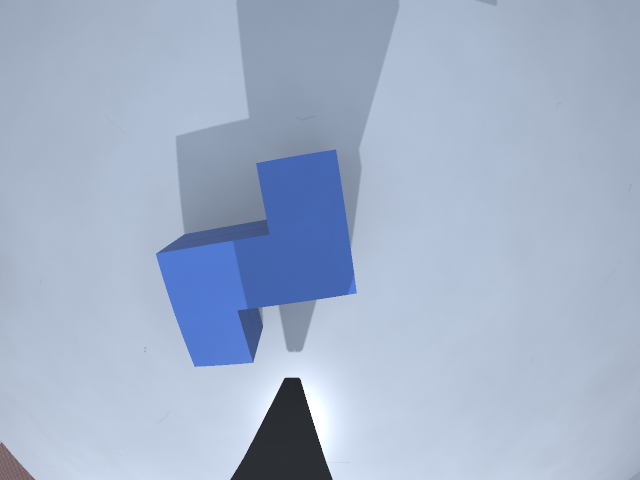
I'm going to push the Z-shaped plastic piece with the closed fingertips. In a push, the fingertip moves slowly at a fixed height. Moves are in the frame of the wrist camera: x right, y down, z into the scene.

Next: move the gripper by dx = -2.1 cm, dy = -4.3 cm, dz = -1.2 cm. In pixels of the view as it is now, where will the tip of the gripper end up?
[243, 301]

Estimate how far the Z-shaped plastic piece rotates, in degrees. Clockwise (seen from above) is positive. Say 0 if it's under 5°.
18

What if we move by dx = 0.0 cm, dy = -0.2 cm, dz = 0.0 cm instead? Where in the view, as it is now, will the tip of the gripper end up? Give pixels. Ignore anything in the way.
[292, 376]
